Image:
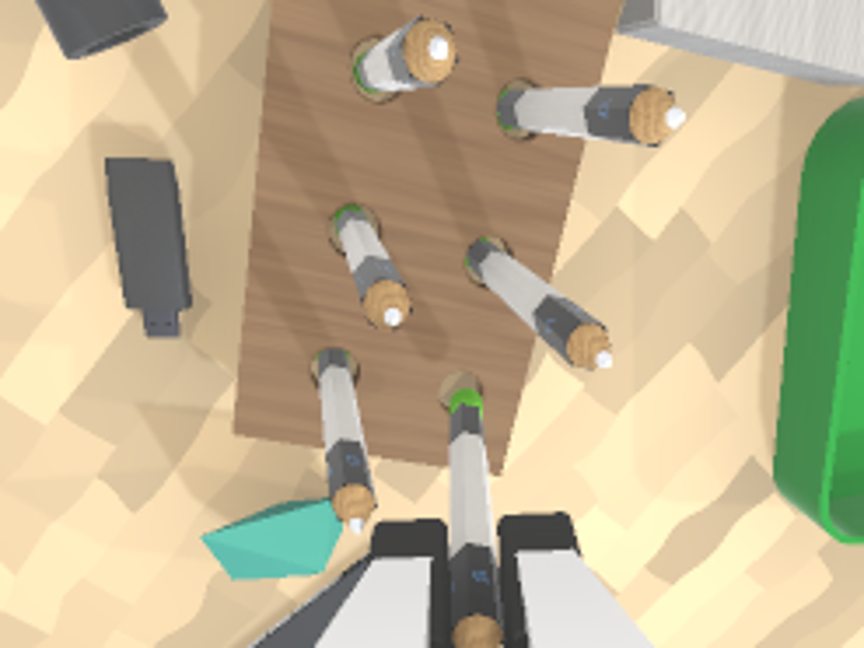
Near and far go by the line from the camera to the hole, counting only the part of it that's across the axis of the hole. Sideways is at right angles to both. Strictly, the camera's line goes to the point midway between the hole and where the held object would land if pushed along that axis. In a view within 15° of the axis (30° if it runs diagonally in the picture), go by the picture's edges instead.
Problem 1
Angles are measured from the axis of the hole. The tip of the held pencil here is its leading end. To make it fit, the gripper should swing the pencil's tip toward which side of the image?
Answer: Left
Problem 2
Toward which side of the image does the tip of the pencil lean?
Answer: Right
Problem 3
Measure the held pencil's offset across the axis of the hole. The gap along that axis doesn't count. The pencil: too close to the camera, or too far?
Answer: Too close
